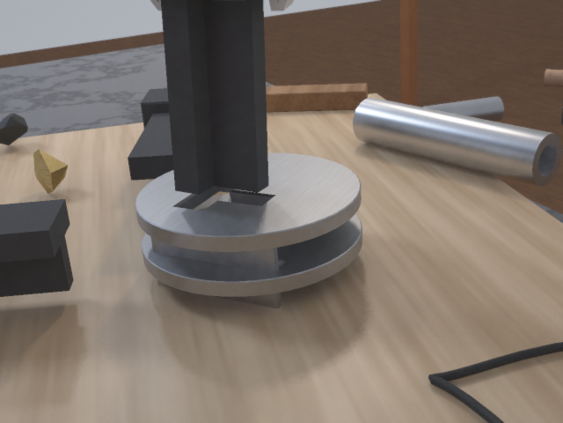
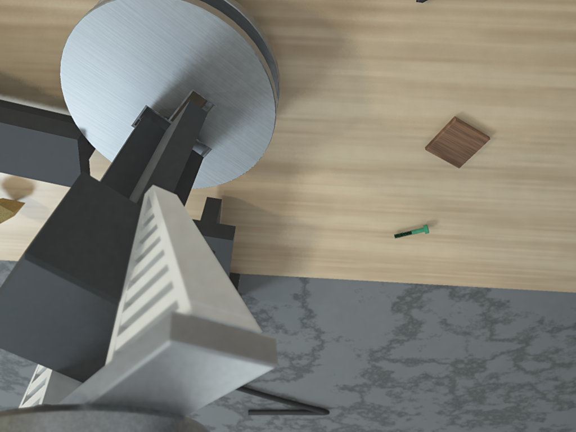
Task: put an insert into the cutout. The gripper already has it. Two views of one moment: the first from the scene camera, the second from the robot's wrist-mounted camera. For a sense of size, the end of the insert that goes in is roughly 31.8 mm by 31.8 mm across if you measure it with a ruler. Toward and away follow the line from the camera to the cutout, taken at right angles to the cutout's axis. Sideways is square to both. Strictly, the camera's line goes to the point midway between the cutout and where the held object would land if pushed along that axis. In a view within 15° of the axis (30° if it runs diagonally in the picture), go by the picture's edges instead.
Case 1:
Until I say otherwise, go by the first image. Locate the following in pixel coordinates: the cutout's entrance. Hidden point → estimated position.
(231, 195)

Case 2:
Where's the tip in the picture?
(229, 184)

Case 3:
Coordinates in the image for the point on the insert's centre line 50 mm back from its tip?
(223, 61)

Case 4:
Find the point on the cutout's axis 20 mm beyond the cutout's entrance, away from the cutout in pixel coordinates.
(226, 149)

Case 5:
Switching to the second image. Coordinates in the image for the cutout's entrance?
(183, 123)

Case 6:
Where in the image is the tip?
(179, 130)

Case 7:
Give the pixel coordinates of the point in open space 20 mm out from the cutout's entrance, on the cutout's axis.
(172, 149)

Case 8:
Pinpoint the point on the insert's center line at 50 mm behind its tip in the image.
(144, 200)

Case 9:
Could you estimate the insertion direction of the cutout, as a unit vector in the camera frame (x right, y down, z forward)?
[0.06, -0.69, 0.72]

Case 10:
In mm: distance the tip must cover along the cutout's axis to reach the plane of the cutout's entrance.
5.0 mm

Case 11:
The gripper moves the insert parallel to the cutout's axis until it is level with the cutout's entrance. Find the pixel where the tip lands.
(182, 124)

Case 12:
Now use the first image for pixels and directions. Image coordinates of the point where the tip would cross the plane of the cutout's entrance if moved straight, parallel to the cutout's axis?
(230, 195)

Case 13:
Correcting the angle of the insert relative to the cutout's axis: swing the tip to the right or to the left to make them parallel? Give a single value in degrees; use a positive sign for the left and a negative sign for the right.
-3

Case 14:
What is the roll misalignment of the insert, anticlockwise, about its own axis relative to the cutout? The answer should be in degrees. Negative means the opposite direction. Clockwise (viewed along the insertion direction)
0

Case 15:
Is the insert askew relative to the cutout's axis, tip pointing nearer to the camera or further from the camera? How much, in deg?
Nearer, 1 deg

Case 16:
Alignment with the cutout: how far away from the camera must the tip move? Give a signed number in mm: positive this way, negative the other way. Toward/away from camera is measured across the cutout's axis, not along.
-0.5

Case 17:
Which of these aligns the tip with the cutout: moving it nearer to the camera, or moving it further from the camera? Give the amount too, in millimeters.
Nearer, 0.5 mm

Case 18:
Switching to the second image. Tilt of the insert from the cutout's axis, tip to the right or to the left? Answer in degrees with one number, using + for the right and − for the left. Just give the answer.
2

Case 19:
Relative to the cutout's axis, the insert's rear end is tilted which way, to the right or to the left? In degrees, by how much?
Left, 2 deg
